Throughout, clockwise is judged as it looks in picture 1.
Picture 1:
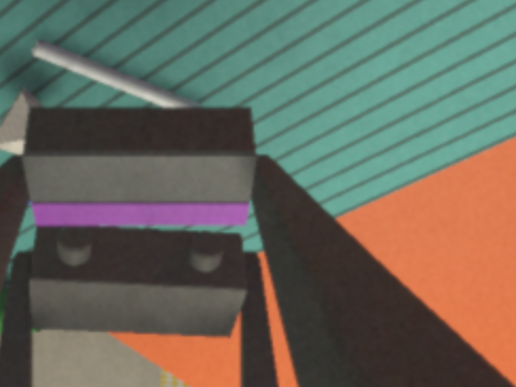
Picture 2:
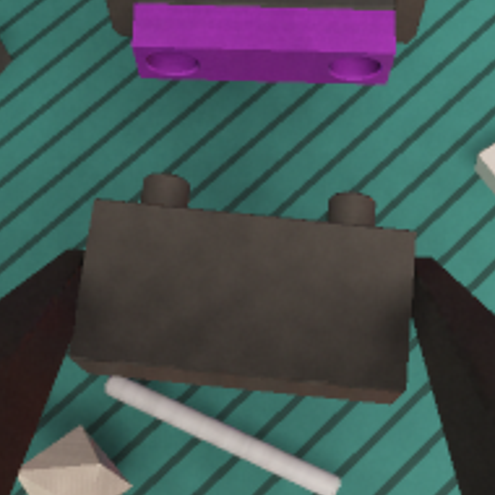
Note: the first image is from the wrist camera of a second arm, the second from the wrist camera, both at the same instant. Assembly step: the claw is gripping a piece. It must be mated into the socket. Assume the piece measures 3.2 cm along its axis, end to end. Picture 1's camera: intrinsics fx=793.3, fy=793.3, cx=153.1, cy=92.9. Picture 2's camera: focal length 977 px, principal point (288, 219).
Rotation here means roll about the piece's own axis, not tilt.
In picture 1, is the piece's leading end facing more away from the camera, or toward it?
Toward

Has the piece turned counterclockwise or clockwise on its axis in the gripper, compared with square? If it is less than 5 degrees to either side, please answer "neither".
neither
